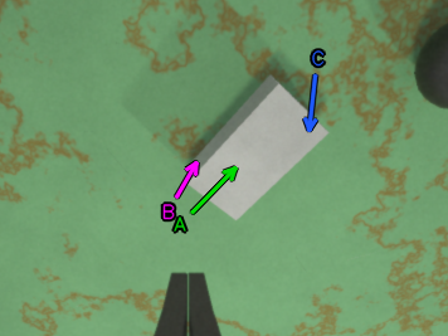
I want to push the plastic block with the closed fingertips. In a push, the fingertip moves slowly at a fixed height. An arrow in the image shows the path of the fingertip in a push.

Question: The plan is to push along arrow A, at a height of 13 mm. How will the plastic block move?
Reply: It slides along with almost no turn.
